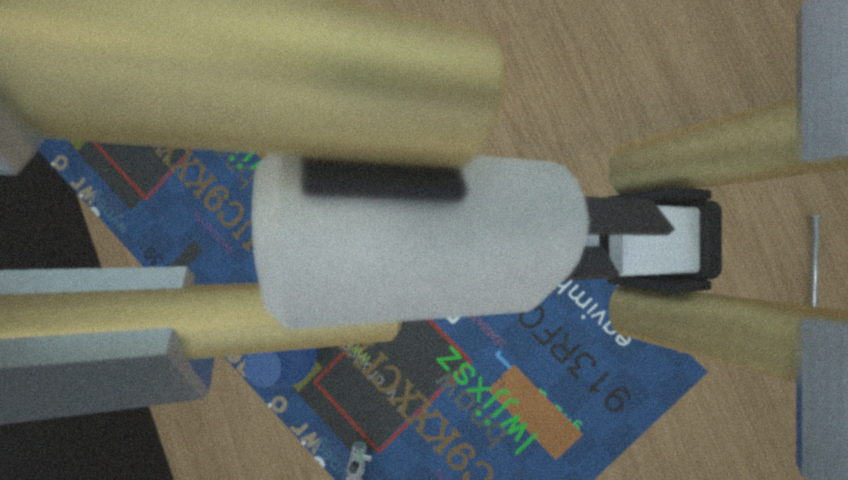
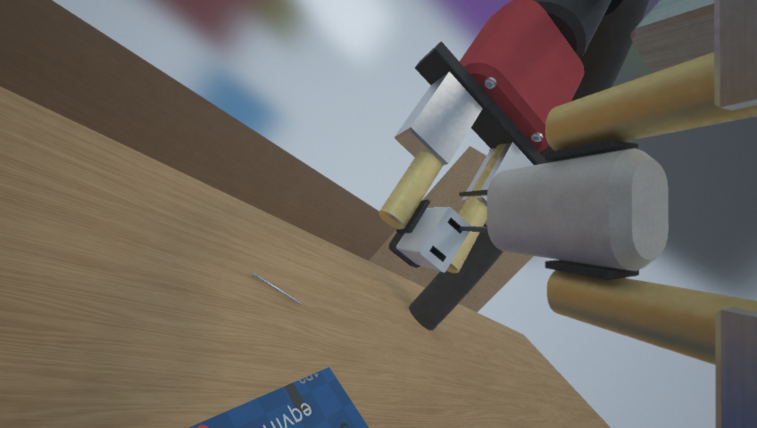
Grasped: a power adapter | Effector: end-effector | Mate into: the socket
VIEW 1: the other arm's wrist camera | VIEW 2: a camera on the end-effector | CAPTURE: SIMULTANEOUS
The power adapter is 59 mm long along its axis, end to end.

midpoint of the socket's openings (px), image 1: [579, 240]
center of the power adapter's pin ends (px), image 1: [633, 241]
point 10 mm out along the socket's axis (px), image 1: [539, 240]
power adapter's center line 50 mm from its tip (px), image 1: [337, 241]
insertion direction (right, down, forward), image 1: [0.95, 0.00, 0.31]
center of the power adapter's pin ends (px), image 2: [465, 211]
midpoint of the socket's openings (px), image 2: [446, 239]
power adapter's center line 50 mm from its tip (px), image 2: [606, 210]
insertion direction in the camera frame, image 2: [-0.38, 0.00, 0.92]
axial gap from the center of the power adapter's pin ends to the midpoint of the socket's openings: 0 mm
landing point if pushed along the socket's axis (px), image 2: [465, 211]
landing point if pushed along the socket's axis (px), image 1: [635, 241]
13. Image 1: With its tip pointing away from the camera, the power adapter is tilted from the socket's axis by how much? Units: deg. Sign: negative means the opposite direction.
0
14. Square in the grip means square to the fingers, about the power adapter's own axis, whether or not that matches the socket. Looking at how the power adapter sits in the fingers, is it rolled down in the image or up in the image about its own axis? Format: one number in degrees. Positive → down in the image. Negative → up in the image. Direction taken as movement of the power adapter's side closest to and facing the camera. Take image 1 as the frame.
0
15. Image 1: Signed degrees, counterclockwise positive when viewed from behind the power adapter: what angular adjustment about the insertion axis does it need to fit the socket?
-38
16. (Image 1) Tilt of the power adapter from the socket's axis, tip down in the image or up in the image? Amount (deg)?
0°
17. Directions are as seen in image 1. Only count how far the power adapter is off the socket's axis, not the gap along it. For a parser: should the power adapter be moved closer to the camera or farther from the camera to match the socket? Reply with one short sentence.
It should be moved farther from the camera.
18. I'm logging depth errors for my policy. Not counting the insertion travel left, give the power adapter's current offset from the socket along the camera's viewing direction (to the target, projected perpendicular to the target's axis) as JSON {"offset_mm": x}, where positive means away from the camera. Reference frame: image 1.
{"offset_mm": -13}
